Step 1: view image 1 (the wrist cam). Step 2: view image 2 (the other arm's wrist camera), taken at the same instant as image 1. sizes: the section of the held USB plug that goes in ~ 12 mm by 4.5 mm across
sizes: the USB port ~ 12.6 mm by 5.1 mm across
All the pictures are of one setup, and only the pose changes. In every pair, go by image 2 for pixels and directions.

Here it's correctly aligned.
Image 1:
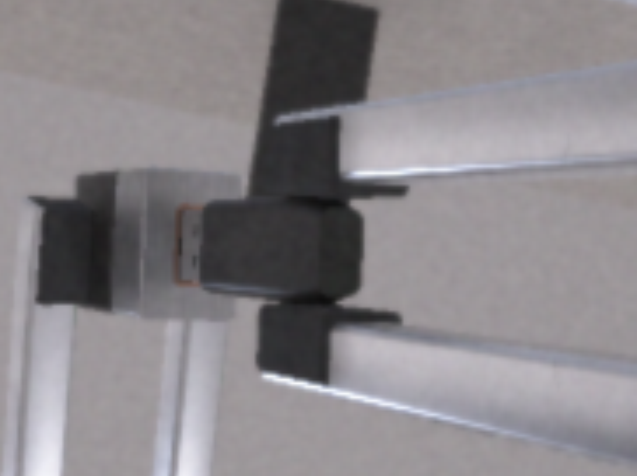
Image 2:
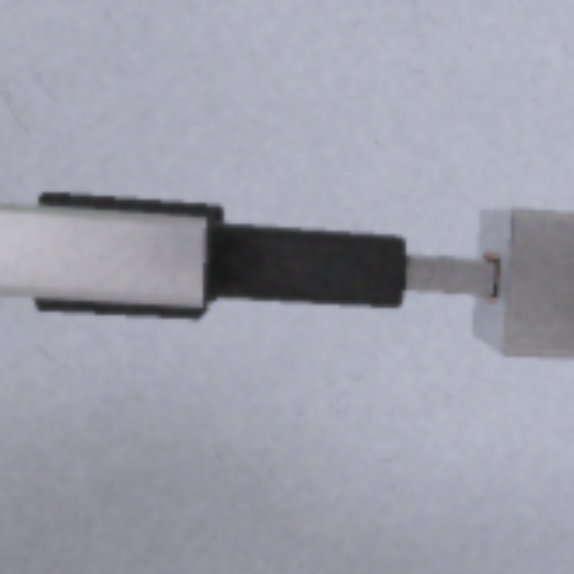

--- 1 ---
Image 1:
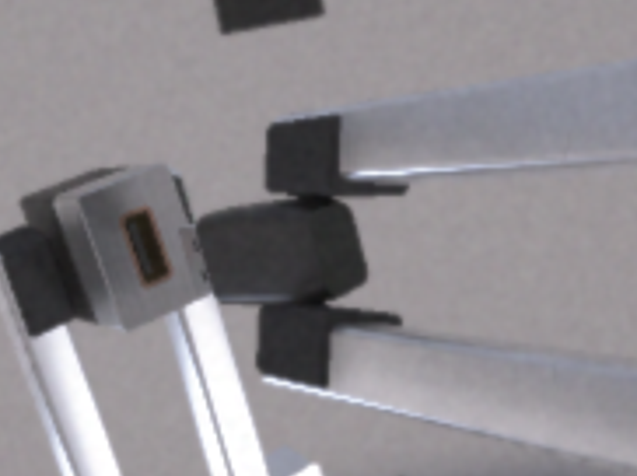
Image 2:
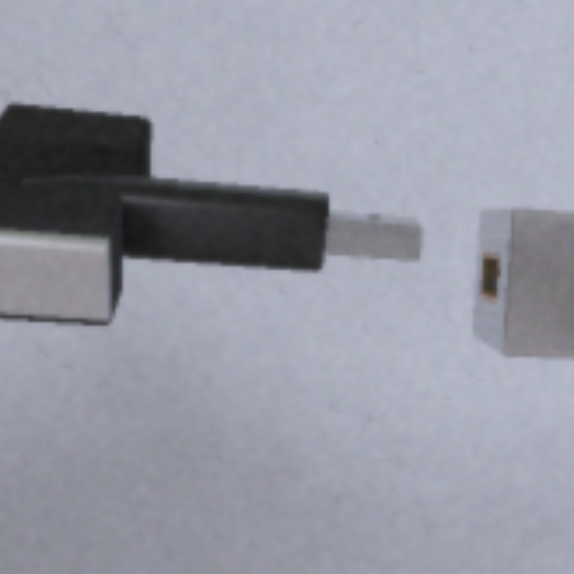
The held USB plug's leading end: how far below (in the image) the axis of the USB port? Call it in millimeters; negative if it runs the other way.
-4
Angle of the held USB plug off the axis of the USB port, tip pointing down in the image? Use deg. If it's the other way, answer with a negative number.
+1
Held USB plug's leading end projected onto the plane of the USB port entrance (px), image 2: (496, 244)
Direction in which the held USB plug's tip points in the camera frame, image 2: [0.98, 0.07, 0.18]

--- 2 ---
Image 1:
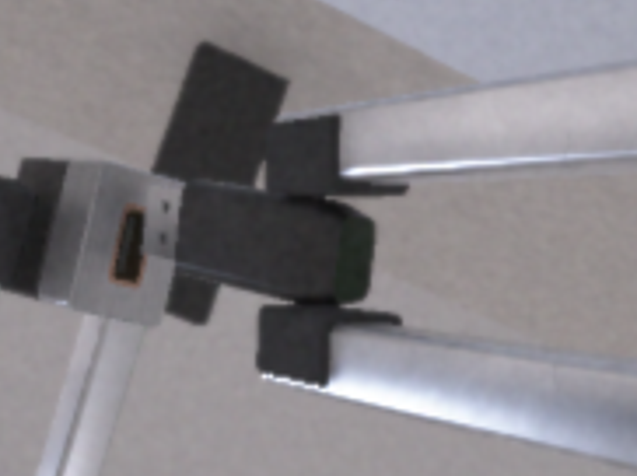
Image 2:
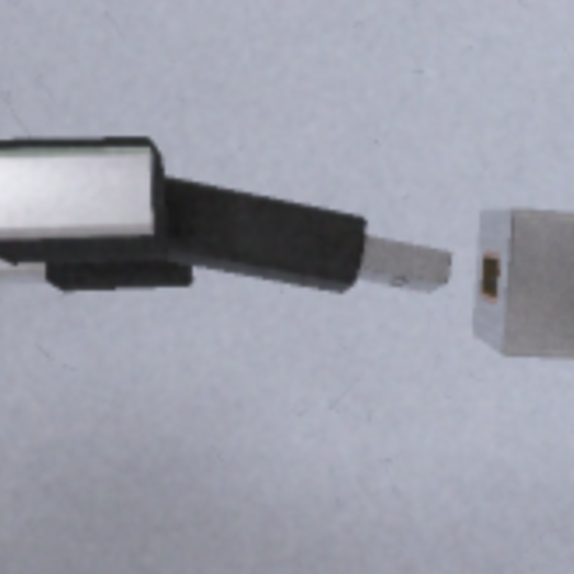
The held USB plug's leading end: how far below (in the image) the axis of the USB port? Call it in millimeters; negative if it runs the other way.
0
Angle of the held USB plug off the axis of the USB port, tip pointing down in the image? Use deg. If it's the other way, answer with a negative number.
+7
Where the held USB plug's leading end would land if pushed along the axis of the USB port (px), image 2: (484, 276)
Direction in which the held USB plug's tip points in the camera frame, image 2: [0.94, 0.18, 0.28]
